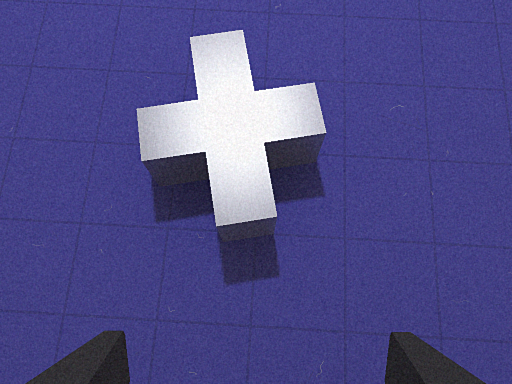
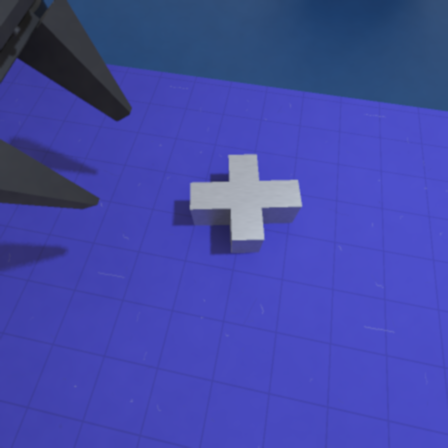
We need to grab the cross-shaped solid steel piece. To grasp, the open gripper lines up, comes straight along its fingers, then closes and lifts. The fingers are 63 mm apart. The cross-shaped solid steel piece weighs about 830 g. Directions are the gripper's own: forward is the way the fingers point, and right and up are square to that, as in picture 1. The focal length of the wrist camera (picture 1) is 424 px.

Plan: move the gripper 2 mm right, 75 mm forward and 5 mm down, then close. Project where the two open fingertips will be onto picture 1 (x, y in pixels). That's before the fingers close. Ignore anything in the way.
(185, 245) and (338, 245)

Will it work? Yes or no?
No

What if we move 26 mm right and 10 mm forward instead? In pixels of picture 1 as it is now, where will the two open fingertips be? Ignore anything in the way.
(236, 331) and (474, 332)

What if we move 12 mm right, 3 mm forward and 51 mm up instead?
(166, 148) and (461, 149)
